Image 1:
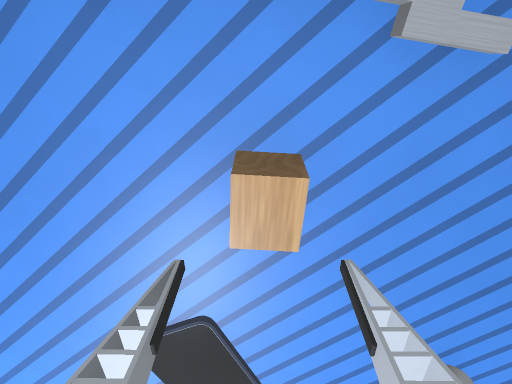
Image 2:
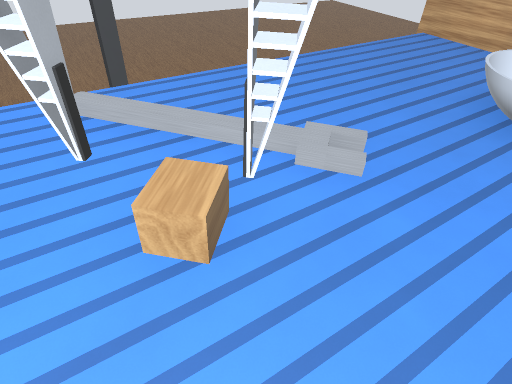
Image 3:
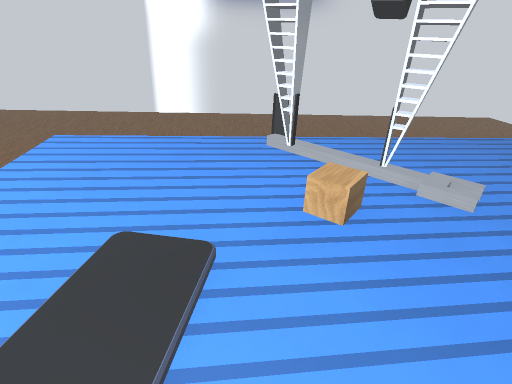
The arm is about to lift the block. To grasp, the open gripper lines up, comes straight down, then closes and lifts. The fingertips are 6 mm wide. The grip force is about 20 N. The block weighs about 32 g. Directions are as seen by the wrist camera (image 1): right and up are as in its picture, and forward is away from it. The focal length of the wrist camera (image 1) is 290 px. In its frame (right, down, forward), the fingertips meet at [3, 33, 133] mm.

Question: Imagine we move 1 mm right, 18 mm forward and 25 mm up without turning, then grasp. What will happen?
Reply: It's held firmly, and lifts cleanly.

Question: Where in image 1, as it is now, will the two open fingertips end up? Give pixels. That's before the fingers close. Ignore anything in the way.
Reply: [195, 207] and [331, 207]

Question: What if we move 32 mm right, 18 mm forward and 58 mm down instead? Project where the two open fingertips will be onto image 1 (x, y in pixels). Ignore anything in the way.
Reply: [254, 366] and [392, 367]

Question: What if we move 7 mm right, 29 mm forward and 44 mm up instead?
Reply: [209, 172] and [337, 171]

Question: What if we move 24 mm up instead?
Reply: [184, 212] and [340, 212]

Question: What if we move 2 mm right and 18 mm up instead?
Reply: [189, 225] and [344, 224]

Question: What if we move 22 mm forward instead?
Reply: [194, 254] and [328, 254]

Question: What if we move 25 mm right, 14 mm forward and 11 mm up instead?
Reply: [241, 234] and [382, 234]

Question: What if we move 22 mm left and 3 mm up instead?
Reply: [137, 257] and [292, 257]

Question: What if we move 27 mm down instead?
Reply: [184, 324] and [340, 324]
